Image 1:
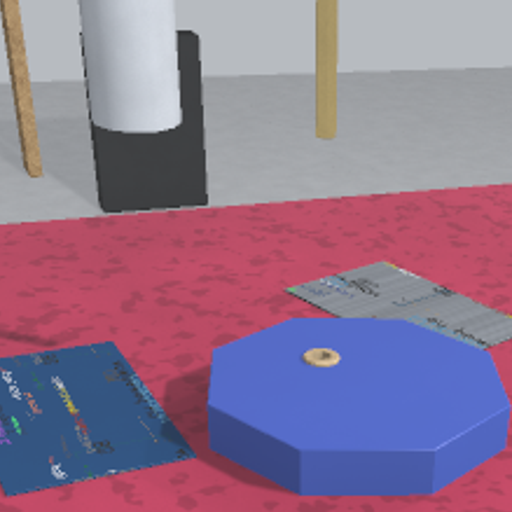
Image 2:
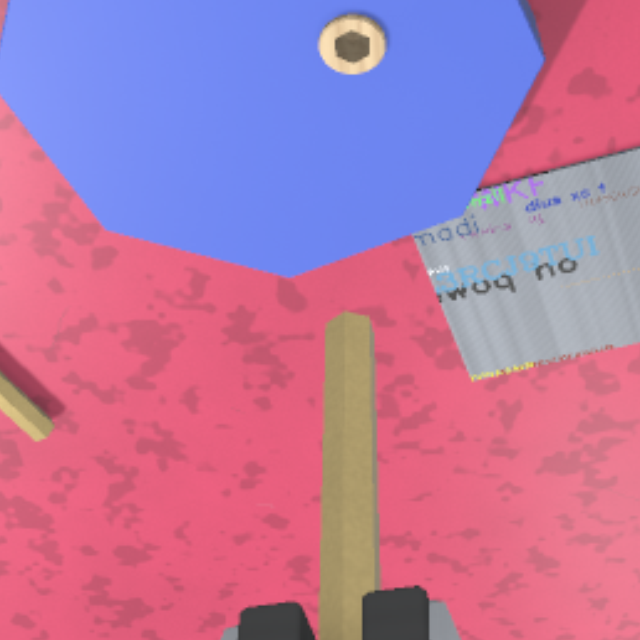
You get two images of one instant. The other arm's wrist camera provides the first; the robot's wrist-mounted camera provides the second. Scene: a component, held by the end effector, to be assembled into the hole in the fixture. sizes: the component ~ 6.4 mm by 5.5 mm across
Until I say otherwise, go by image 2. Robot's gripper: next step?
Roll the component 9° clockwise, as seen from its tail end. Then guide it straight in.
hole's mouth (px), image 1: (321, 355)
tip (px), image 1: (325, 136)
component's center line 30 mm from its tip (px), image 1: (327, 18)
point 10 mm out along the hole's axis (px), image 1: (321, 325)
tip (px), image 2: (350, 327)
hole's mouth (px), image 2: (352, 47)
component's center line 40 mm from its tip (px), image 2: (350, 622)
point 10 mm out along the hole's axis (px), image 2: (352, 78)
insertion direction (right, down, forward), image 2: [0.00, -0.59, 0.81]
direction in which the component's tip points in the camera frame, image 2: [0.00, -0.59, 0.81]
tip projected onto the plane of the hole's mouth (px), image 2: (350, 49)
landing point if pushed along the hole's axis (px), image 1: (323, 355)
